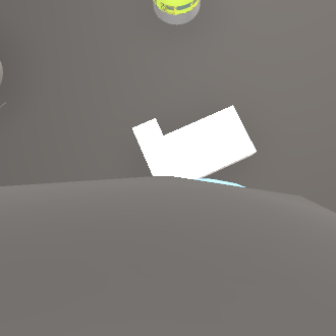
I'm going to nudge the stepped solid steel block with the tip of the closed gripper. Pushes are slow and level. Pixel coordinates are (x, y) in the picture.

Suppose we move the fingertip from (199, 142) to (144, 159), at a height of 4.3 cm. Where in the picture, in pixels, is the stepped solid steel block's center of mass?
(184, 153)

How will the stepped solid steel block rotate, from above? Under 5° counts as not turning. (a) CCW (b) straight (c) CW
b
